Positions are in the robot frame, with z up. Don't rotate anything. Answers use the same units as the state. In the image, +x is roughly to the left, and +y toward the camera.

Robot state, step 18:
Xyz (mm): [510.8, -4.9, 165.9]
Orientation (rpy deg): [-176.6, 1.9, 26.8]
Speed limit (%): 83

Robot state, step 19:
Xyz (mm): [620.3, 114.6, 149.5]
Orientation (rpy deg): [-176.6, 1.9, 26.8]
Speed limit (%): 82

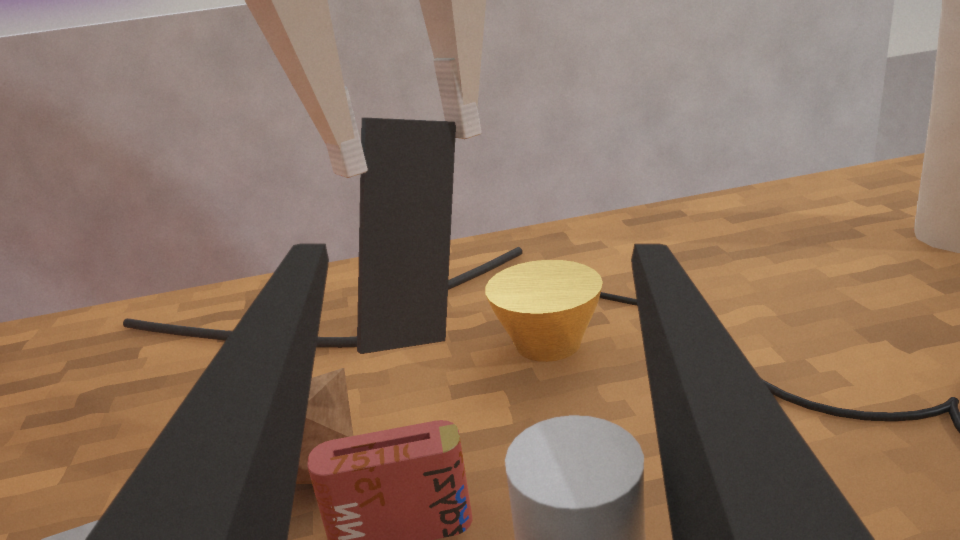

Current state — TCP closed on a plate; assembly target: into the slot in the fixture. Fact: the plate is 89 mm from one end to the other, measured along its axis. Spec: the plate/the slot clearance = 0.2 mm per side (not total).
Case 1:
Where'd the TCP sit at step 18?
[510.8, -4.9, 165.9]
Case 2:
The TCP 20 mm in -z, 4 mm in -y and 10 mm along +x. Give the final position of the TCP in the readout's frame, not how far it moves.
[630.3, 110.6, 129.5]
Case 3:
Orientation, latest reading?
[-176.6, 1.9, 26.8]
